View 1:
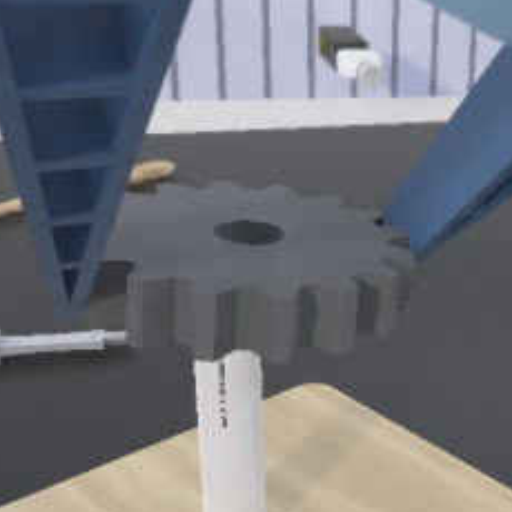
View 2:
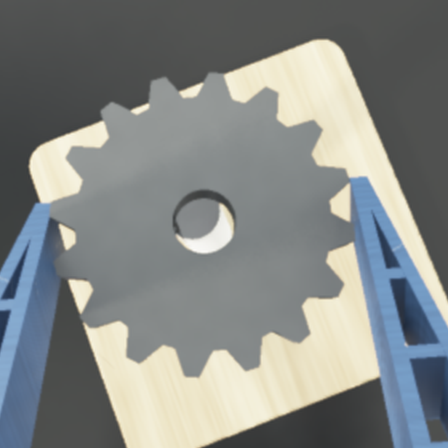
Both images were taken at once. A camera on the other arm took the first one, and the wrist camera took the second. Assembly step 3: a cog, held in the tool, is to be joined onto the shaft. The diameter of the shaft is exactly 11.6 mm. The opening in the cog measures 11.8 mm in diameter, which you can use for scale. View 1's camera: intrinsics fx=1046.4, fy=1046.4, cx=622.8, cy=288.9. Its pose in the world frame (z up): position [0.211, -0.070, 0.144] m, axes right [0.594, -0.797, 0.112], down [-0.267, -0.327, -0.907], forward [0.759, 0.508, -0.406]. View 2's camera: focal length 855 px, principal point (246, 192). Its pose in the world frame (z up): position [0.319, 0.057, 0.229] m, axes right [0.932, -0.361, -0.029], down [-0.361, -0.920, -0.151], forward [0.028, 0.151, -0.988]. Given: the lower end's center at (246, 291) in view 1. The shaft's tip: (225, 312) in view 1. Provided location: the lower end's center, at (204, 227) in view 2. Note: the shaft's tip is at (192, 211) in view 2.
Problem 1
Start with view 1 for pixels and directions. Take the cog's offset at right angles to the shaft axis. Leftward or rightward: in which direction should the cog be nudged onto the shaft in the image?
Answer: Leftward

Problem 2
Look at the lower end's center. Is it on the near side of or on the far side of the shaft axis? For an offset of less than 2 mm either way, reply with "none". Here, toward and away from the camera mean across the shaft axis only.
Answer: Near side

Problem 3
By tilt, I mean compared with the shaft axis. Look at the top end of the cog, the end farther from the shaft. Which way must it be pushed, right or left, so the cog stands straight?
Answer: Left

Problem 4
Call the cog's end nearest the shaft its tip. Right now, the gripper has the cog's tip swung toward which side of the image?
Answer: Left

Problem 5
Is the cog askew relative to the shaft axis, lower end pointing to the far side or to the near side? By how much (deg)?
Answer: 1 deg to the near side

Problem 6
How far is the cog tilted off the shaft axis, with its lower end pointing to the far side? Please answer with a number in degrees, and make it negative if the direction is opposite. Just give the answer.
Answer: -1
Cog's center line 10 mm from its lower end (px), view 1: (249, 239)
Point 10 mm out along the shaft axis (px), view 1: (223, 262)
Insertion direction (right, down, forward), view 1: [-0.11, 0.91, 0.41]
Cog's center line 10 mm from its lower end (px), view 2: (204, 221)
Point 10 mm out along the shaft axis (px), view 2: (187, 205)
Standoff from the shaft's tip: 5.7 mm
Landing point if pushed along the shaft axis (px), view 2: (206, 230)
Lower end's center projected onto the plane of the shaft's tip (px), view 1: (247, 319)
